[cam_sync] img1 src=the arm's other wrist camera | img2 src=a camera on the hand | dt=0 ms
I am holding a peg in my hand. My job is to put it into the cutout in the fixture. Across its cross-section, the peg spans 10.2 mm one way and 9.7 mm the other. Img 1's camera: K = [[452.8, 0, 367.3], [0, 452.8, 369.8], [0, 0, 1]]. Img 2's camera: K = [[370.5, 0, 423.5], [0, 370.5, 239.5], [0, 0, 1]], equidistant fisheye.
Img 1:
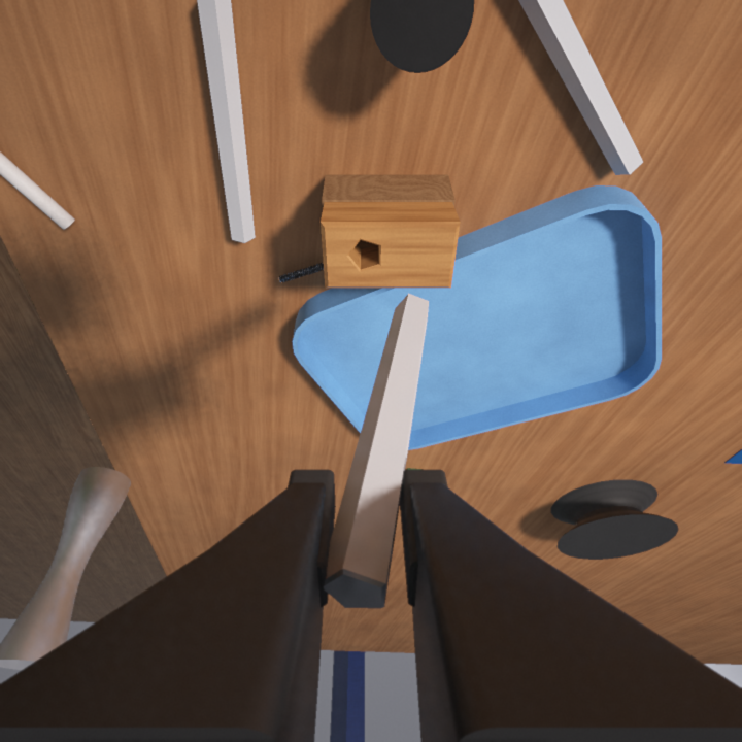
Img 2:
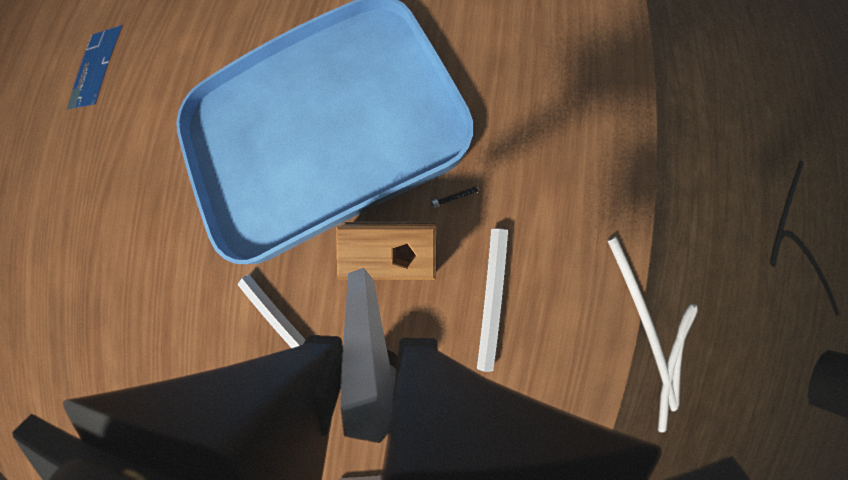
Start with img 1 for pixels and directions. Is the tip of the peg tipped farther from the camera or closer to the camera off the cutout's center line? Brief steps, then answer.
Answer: Tip at (413, 308)
50 mm back along its center line: (389, 421)
If it were straight, that would be at (431, 437)
The difference has a component of 15.0 px closer to the camera
At about 3.26 px/mm, that's 15.0 / 3.26 = 4.6 mm
Its back end leans asin(4.6 / 50) = 5° that way, so its tip points farther from the camera
Answer: Farther

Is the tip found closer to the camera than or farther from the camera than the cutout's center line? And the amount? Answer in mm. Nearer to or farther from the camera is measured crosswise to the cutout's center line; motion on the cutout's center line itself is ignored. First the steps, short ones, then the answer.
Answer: Tip at (413, 308), cutout at (365, 255)
Gap along the axis ≈ 42.5 mm
Pushed straight in, it lands at (404, 246)
Its miss has a component of 6.5 px closer to the camera
Scale that way ≈ 2.53 px/mm
Offset = 6.5 / 2.53 = 2.6 mm
Answer: Closer, 2.6 mm

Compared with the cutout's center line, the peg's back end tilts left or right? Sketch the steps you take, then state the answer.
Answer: Tip at (413, 308)
50 mm back along its center line: (389, 421)
If it were straight, that would be at (431, 437)
The difference has a component of 40.9 px left
At about 4.82 px/mm, that's 40.9 / 4.82 = 8.5 mm
Its back end leans asin(8.5 / 50) = 10° that way, so its tip points right
Answer: Left

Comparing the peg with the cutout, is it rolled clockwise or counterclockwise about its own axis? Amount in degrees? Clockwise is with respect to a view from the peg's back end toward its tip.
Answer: 0 degrees
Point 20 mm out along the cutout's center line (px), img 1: (365, 282)
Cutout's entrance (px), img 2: (403, 255)
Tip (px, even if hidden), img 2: (359, 280)
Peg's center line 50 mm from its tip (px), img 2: (362, 334)
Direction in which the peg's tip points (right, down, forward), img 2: [-0.18, -0.17, 0.97]
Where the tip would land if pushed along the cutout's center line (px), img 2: (374, 263)

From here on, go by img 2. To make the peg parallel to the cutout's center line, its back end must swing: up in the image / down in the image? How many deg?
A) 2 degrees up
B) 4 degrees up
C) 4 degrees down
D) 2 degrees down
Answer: B
